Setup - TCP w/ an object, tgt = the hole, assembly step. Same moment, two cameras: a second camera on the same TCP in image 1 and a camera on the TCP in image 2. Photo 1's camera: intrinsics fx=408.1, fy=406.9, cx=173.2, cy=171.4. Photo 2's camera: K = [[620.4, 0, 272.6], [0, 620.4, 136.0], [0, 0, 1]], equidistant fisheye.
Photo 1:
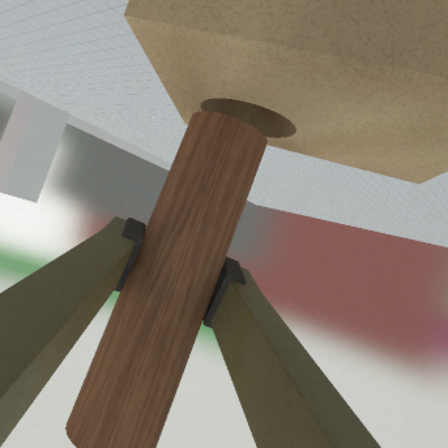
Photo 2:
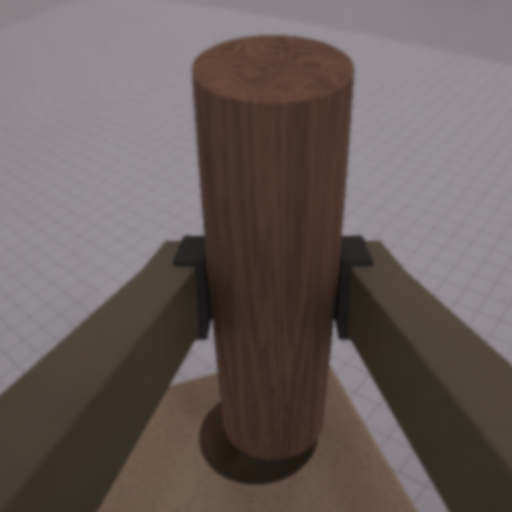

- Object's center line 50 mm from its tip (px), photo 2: (273, 284)

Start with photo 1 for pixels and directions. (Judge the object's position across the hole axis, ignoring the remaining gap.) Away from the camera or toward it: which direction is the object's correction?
Toward the camera.

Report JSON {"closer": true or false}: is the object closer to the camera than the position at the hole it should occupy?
{"closer": false}
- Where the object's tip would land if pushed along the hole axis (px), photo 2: (274, 427)
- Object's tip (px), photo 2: (273, 417)
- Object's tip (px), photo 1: (228, 130)

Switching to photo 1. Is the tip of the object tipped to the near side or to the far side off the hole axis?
Far side
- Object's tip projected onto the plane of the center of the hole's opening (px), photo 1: (233, 116)

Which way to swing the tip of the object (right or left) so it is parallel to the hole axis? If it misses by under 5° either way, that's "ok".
ok
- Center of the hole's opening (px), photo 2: (258, 434)
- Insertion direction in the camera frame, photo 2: [0.07, 0.88, 0.48]
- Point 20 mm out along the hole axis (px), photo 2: (251, 389)
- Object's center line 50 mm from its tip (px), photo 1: (172, 276)
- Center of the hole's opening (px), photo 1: (247, 119)
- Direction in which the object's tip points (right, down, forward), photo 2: [0.00, 0.86, 0.52]
